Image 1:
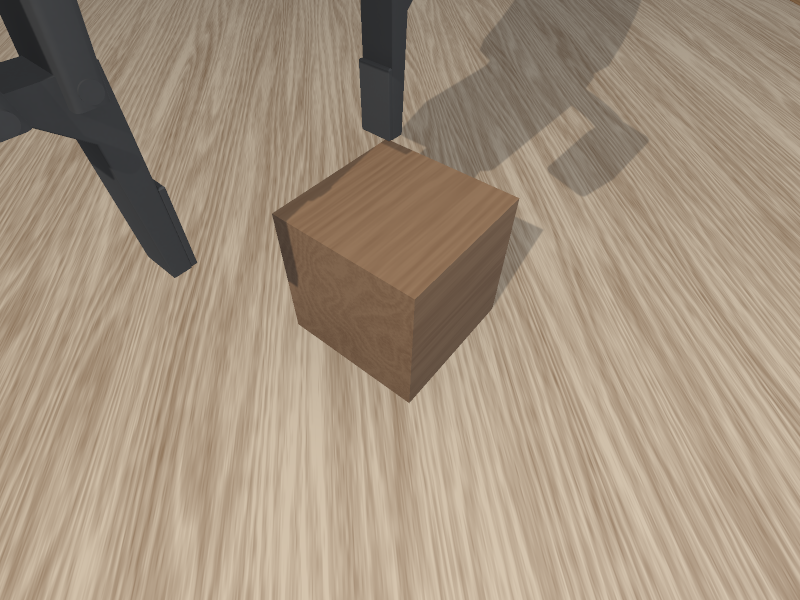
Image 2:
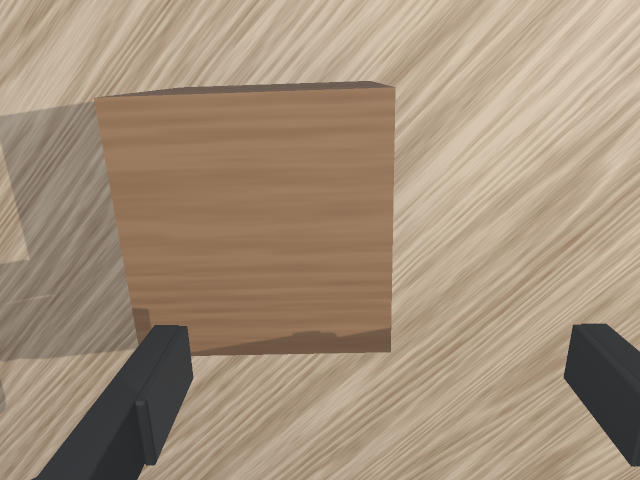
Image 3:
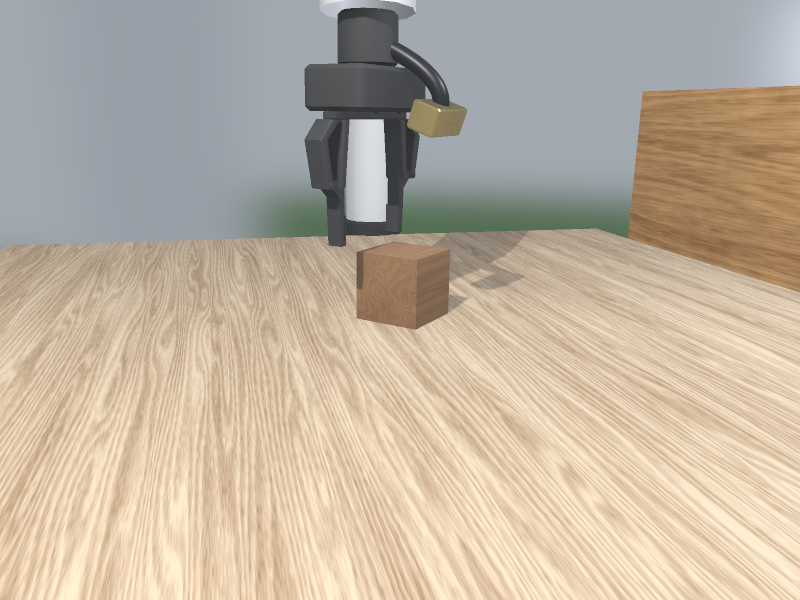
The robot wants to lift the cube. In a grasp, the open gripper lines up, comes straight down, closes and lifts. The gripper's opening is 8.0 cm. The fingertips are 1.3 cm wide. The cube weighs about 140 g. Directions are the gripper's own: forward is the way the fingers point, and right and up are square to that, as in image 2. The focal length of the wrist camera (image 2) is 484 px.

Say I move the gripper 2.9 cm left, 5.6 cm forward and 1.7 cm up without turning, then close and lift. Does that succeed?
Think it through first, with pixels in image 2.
Open fingertips: (140, 207) and (396, 205)
Their height above the table: 1.8 cm
Way in: clear.
The fingers overlap it by 4.4 cm from their tips.
Width at the pads: 6.0 cm
Once gripped, the pads press on it head-on.
Weight: about 140 g
Center of mass: (270, 200), 0.5 cm horizontally from the middle of where it's gripped
The pads can hold that.
Answer: Yes.

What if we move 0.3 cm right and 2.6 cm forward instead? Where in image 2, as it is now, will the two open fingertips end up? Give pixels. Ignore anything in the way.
(226, 298) and (531, 297)

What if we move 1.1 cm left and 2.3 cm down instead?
(151, 437) and (500, 437)

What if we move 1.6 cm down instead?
(198, 412) and (556, 412)
